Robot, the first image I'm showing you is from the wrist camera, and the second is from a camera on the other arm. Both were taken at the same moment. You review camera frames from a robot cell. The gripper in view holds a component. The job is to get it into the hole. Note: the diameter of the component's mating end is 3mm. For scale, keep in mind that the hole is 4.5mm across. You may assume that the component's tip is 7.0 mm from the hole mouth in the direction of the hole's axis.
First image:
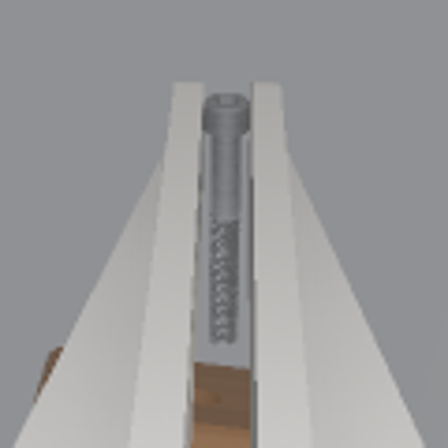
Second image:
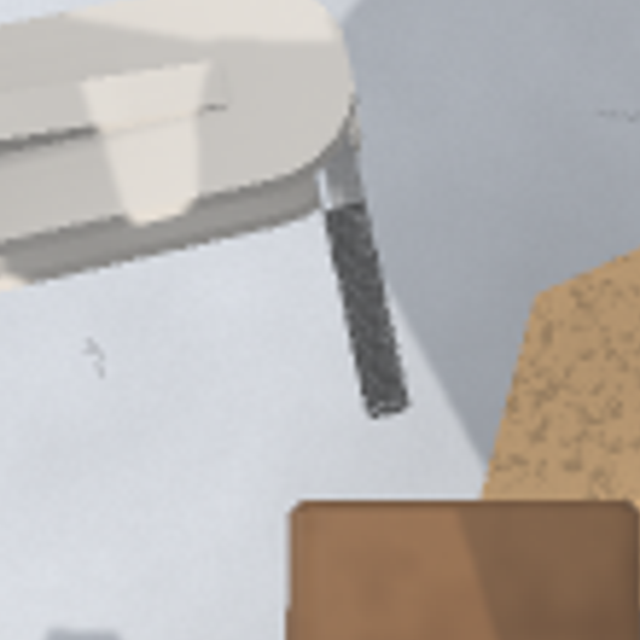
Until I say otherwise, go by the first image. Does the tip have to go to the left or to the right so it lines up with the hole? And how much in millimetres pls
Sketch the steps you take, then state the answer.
Tip at [222, 339], hole at [200, 396]
Gap along the axis ≈ 7.0 mm
Pushed straight in, it lands at [214, 408]
Its miss has a component of 14.8 px to the right
Scale that way ≈ 9.95 px/mm
Offset = 14.8 / 9.95 = 1.5 mm
=> 1.5 mm left
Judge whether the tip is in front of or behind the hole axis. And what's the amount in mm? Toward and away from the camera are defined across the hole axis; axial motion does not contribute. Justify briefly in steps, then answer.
The first image: tip at [222, 339], hole at [200, 396]
The second image: tip at [388, 410], hole at [439, 524]
Let g be the gap along the axis, d the offset away from the first image's camera, and s the offset to the right in the first image
s ≈ 1.5 mm
In the first image it looks 5.7 mm out along the axis: 0.95 g + 0.31 d = 5.7
In the second image it looks -3.2 mm across the axis (right is positive): 1.0 d - 0.05 s = -3.2
Solving: g = 7.0 mm, d = -3.1 mm
=> 3.1 mm in front
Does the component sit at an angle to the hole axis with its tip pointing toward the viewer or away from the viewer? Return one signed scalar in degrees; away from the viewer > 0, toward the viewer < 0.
13
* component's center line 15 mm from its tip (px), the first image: [225, 199]
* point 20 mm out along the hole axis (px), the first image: [225, 201]
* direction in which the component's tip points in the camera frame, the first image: [-0.02, 0.98, 0.22]
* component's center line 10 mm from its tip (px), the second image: [355, 260]
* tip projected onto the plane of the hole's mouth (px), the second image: [388, 522]
